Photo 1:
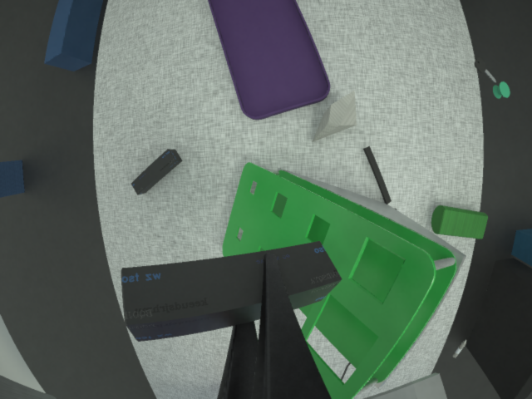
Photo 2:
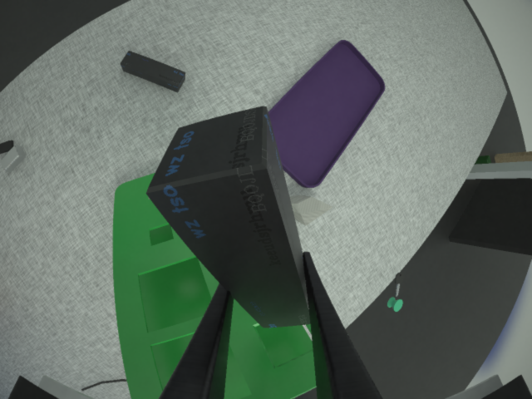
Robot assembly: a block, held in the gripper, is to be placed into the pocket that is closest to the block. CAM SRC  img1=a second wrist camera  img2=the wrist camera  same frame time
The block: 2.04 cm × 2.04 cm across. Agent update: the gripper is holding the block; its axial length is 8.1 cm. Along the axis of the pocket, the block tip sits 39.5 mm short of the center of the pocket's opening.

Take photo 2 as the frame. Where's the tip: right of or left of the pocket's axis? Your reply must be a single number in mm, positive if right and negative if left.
-2.3
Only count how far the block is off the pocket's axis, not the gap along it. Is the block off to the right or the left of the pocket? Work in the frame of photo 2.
It's off to the left.
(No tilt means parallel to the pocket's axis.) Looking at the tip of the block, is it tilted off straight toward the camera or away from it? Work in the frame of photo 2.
Away
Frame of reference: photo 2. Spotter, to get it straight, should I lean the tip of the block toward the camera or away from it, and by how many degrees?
Toward the camera, 5.9°
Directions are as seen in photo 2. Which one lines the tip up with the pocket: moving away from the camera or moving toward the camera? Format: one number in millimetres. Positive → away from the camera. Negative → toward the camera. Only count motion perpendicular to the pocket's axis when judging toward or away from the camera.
-2.9
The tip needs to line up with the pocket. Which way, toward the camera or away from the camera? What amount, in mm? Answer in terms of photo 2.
Toward, 2.9 mm
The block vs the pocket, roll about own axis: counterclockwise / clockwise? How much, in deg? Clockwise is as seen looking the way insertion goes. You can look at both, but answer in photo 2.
Clockwise, 25.0°
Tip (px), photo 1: (321, 271)
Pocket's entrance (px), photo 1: (374, 270)
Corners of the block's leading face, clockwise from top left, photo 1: (320, 242), (341, 278), (321, 298), (304, 265)
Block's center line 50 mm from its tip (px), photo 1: (212, 296)
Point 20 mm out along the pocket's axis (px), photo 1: (353, 272)
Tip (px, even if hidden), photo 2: (287, 304)
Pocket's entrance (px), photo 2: (286, 336)
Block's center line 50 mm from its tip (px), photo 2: (256, 241)
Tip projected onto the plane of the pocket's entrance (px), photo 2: (283, 331)
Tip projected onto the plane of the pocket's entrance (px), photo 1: (369, 267)
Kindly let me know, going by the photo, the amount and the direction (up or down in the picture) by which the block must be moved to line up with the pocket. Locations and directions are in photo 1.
Down, 1.9 mm
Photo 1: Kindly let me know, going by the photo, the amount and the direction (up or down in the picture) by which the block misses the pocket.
Up, 1.9 mm
